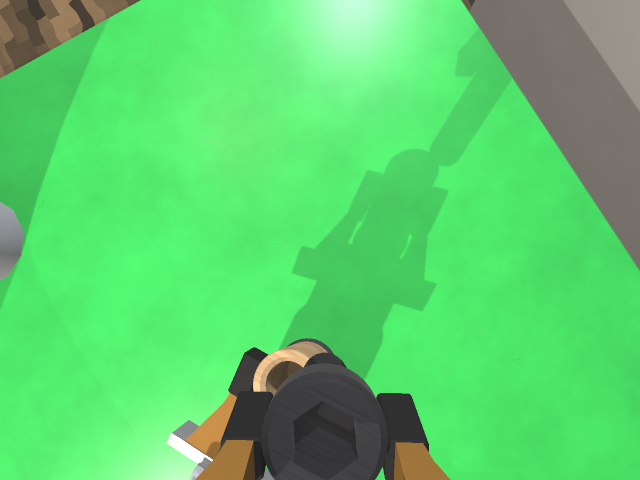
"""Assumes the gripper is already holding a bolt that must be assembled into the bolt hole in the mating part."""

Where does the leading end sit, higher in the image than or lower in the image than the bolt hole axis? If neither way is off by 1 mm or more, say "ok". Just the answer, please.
higher
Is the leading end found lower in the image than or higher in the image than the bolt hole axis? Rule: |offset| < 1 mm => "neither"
higher
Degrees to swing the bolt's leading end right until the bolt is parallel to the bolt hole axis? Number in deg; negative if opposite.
9
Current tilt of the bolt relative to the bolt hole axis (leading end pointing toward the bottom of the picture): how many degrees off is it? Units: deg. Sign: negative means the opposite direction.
-3
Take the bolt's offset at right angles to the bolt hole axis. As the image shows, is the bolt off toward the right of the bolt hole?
Yes
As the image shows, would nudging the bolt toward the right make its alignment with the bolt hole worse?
Yes
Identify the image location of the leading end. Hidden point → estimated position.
(324, 375)
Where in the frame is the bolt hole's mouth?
(286, 385)
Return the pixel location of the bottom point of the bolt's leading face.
(324, 397)
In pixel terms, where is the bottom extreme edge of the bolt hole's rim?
(286, 410)
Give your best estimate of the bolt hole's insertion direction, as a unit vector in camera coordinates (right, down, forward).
[0.17, 0.17, 0.97]
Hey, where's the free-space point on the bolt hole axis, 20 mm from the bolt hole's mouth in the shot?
(273, 395)
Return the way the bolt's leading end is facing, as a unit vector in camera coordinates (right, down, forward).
[0.01, 0.13, 0.99]
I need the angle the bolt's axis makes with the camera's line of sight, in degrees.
12 degrees
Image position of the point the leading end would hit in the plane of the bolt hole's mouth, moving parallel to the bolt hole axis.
(326, 374)
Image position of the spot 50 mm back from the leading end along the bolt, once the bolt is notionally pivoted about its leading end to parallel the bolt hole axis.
(299, 402)
